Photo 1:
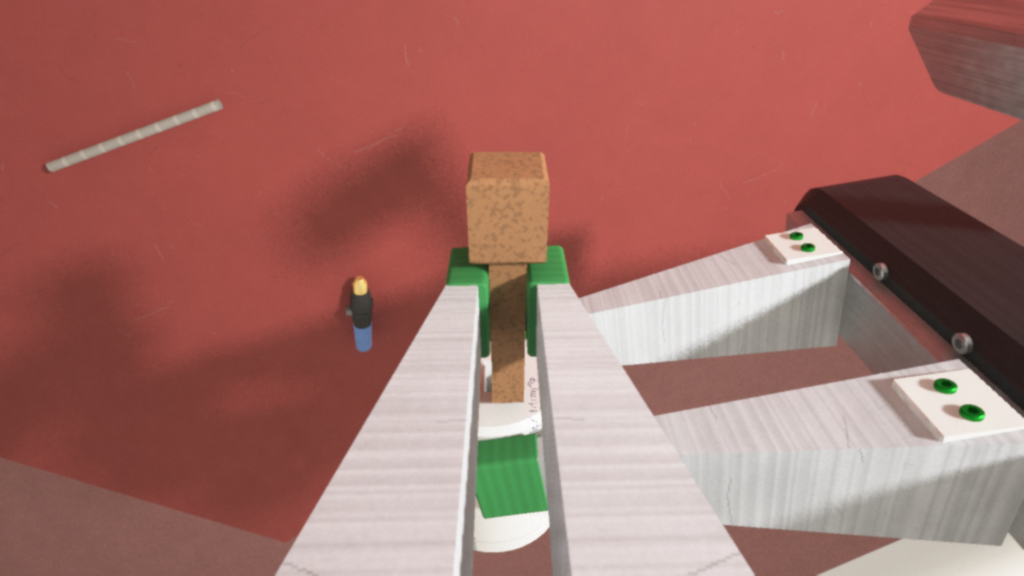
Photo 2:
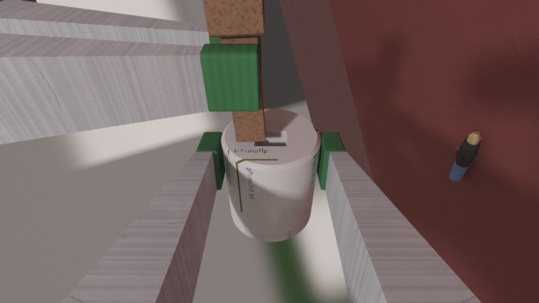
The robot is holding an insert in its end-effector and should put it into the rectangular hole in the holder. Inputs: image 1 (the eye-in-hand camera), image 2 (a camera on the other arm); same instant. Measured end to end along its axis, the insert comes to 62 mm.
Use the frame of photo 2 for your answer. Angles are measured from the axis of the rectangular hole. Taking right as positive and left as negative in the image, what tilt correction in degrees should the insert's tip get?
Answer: -2.7°
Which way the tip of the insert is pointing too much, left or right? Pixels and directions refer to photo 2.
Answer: It points too much to the right.
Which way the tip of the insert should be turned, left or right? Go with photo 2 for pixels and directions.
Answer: It should be turned to the left.
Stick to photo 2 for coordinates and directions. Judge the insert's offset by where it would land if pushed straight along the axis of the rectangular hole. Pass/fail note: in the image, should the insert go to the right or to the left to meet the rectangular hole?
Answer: To the right
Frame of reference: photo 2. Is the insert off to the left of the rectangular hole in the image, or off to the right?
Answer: It's off to the left.
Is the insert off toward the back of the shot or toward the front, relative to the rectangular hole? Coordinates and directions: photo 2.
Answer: Toward the front
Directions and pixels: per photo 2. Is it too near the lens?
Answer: Yes
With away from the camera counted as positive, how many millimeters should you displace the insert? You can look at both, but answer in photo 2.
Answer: 1.2 mm
